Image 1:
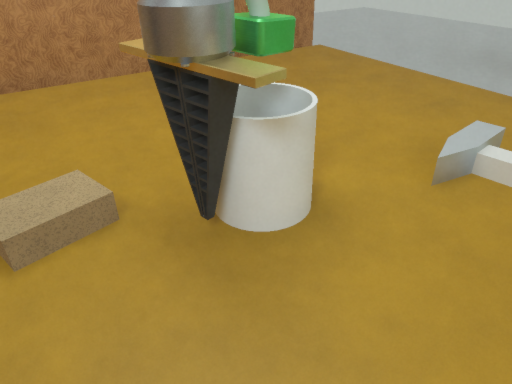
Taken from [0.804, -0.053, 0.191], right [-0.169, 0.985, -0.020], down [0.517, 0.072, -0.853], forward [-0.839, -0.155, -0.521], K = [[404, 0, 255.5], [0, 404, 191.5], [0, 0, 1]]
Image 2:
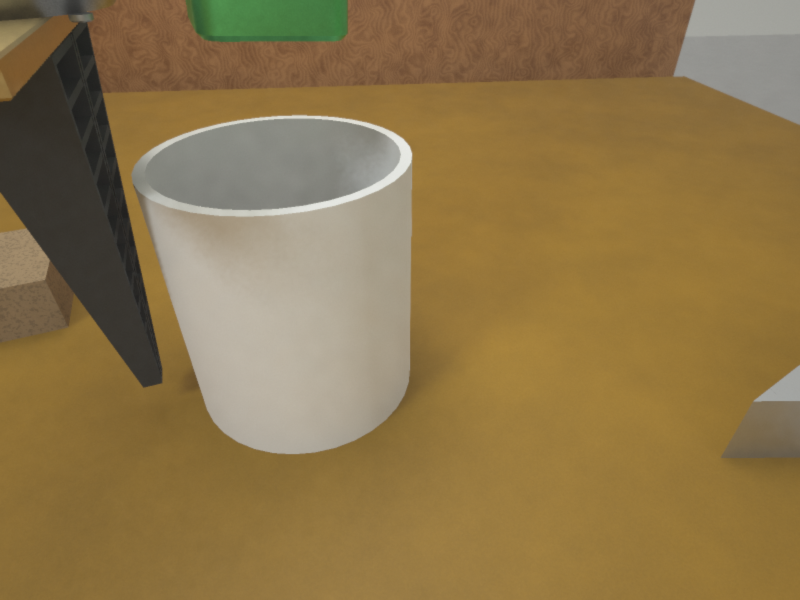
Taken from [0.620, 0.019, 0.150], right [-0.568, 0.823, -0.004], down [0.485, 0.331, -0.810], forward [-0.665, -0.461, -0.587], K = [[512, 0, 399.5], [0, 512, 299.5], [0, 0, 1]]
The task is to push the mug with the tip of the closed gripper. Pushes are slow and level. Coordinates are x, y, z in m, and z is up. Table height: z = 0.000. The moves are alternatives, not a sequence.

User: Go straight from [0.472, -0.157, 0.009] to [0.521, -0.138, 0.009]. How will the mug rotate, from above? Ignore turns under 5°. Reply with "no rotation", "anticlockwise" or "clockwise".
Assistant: anticlockwise

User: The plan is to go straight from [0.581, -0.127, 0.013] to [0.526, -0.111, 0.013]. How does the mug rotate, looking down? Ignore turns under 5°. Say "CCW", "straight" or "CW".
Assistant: straight

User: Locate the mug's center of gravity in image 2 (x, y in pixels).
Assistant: [300, 285]

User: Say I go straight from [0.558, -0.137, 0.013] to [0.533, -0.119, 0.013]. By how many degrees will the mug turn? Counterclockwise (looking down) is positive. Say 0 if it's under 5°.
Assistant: 0

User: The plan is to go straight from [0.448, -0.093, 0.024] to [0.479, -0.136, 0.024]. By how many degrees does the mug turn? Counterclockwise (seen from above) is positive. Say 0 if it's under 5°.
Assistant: 31

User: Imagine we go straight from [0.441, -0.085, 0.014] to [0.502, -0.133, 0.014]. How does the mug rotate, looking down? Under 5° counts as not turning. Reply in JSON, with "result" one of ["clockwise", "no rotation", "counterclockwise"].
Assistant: {"result": "counterclockwise"}

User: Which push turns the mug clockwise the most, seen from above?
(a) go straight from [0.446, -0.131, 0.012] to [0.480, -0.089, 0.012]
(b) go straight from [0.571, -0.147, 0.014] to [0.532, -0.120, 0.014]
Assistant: (a)
